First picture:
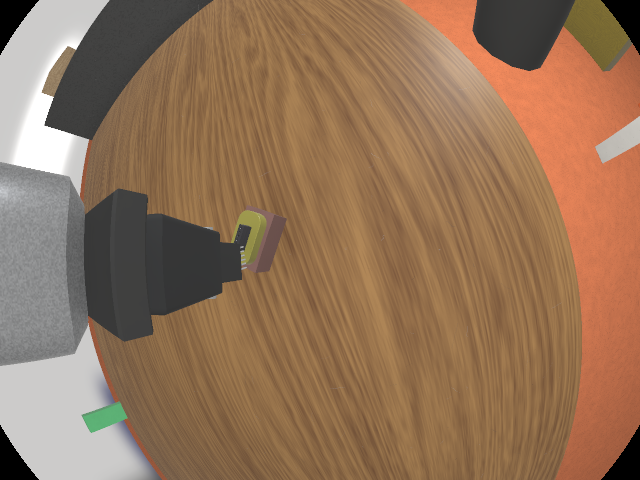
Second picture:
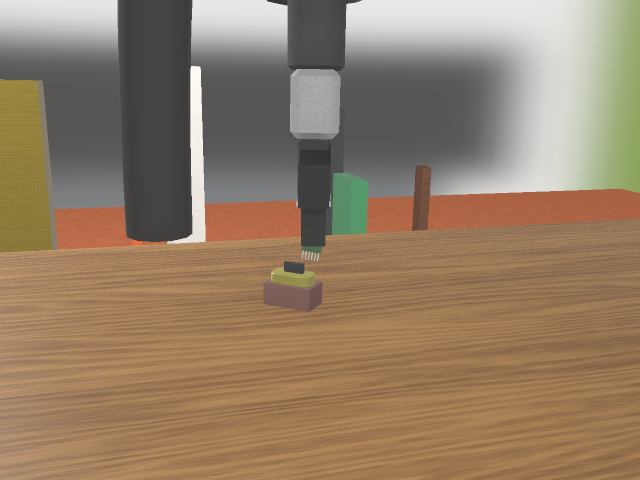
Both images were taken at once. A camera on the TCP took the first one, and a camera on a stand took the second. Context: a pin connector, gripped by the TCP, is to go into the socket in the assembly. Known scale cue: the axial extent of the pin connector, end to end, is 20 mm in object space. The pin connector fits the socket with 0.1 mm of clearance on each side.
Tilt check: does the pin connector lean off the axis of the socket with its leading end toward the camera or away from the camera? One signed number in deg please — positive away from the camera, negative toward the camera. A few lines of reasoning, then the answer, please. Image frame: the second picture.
If it were straight, the pin connector would be seen about 74° from end-on
It's seen about 71° from end-on
Its back end leans 74 - 71 = 3° toward the camera, so its leading end points away from the camera
So: 3
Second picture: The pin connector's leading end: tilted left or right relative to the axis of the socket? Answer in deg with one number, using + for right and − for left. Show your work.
Leading end at [309, 259]
10 mm back along its center line: [311, 248]
If it were straight, that would be at [309, 247]
The difference has a component of 2.1 px right
At about 1.22 px/mm, that's 2.1 / 1.22 = 1.7 mm
Its back end leans asin(1.7 / 10) = 10° that way, so its leading end points left
So: -10
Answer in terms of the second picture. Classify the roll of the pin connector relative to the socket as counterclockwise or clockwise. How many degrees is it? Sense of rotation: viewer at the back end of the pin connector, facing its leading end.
counterclockwise, 25 degrees
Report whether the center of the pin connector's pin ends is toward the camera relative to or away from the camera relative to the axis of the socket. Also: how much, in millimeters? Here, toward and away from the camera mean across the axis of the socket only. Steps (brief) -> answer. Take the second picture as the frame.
The second picture: leading end at [309, 259], socket at [294, 262]
The first picture: leading end at [244, 257], socket at [237, 237]
Let g be the gap along the axis, d the offset away from the second picture's camera, and s the offset to the right in the second picture
s ≈ 12.6 mm
In the second picture it looks 2.8 mm out along the axis: 0.96 g + 0.28 d = 2.8
In the first picture it looks -5.1 mm out along the axis: 0.64 g - 0.76 d - 0.14 s = -5.1
Solving: g = 1.3 mm, d = 5.5 mm
So: away, 5.5 mm
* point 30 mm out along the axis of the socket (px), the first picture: [203, 234]
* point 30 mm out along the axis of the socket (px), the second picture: [294, 226]
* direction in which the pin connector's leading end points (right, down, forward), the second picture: [-0.19, 0.94, 0.29]
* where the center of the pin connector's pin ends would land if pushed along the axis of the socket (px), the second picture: [309, 261]
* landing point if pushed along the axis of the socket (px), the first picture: [245, 257]
